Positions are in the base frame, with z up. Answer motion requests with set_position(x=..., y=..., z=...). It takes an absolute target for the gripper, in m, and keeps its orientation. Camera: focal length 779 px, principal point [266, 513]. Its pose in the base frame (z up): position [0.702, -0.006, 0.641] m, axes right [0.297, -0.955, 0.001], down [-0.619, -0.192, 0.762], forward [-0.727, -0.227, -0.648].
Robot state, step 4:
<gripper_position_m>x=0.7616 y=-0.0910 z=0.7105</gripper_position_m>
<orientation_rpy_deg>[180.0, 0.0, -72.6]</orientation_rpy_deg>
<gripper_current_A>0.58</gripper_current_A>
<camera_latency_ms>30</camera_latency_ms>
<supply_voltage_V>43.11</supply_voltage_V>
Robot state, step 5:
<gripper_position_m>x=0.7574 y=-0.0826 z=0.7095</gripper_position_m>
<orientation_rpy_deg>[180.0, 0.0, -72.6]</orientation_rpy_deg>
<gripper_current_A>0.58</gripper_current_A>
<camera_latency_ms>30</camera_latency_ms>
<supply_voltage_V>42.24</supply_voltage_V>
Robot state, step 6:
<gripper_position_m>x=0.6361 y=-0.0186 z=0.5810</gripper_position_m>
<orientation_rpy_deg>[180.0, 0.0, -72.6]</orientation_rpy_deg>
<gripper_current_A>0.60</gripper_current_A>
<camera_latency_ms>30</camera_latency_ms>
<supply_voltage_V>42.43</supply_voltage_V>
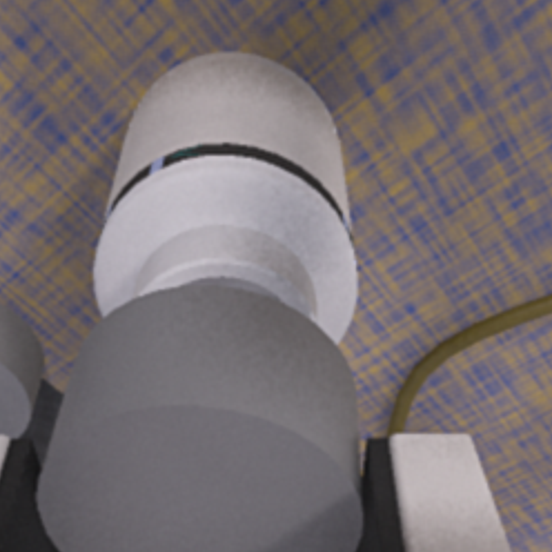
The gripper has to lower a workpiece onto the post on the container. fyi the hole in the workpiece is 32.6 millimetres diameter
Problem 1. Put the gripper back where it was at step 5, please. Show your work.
Now at x=0.6361 y=-0.0186 z=0.5810
Move by x=0.1213 y=-0.0640 z=0.1285
x: 0.6361 + 0.1213 = 0.7574
y: -0.0186 - 0.0640 = -0.0826
z: 0.5810 + 0.1285 = 0.7095
Final answer: set_position(x=0.7574, y=-0.0826, z=0.7095)
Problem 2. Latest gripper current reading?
0.60 A
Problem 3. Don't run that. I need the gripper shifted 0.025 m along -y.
set_position(x=0.6361, y=-0.0436, z=0.5810)
